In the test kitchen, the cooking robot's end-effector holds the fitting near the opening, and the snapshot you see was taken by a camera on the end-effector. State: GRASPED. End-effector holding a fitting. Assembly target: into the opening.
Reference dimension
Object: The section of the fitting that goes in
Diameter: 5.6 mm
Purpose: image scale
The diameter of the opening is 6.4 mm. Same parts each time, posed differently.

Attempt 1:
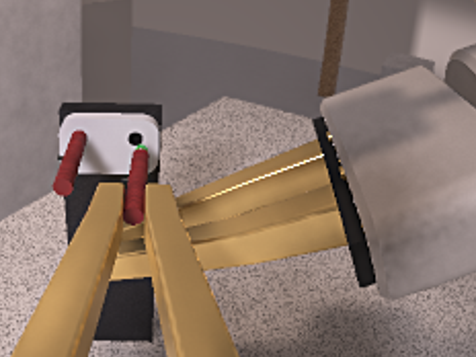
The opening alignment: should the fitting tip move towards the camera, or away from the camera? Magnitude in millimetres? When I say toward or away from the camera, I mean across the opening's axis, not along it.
3 mm towards
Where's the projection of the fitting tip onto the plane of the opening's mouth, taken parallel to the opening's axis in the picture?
x=141, y=145
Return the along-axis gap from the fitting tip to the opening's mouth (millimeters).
5

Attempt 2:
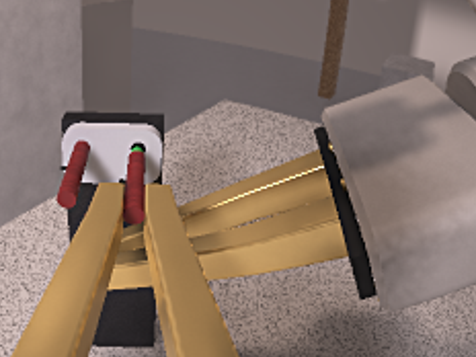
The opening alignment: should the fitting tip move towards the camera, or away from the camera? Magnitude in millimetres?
0 mm
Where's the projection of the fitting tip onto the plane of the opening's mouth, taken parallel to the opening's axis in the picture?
x=137, y=149
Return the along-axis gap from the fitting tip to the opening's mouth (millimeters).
3

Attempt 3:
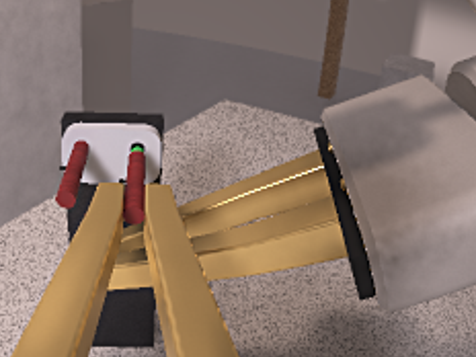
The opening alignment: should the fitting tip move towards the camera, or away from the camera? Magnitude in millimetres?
0 mm
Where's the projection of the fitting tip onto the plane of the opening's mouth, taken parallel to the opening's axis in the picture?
x=137, y=149
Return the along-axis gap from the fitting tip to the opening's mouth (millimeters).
3

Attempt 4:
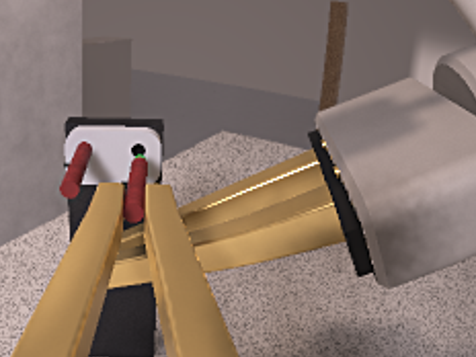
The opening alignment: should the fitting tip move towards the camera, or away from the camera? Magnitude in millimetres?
1 mm towards
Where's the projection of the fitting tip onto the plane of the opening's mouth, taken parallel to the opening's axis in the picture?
x=140, y=152
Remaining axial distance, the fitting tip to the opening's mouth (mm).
Hard to tell from this far: about 3 to 27 mm. A closer look would help.

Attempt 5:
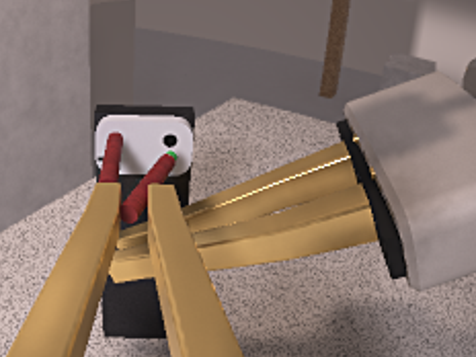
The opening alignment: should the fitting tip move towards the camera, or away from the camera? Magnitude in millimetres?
2 mm towards
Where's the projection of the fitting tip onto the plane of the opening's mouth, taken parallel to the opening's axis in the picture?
x=170, y=144
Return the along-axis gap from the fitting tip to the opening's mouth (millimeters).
13

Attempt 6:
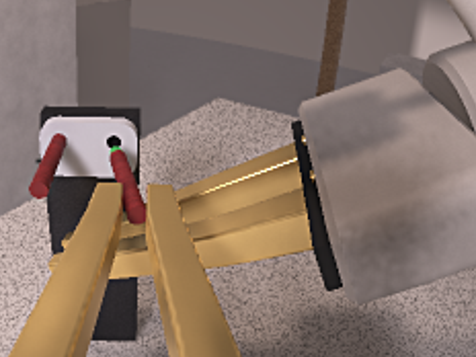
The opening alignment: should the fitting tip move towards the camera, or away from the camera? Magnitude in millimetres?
1 mm towards
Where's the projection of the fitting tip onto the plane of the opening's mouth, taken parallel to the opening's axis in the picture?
x=116, y=144
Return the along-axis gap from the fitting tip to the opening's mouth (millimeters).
8

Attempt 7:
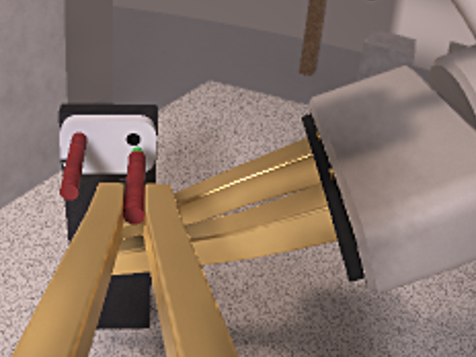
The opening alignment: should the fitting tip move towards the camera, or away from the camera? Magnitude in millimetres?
0 mm
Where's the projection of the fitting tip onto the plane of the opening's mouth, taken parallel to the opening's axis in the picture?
x=136, y=139
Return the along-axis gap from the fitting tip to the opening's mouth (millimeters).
13

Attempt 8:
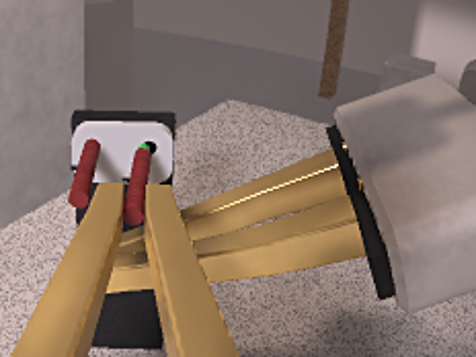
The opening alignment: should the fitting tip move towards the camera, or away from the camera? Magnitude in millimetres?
0 mm
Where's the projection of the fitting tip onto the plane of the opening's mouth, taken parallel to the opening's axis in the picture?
x=143, y=148
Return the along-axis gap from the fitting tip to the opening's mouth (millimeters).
0
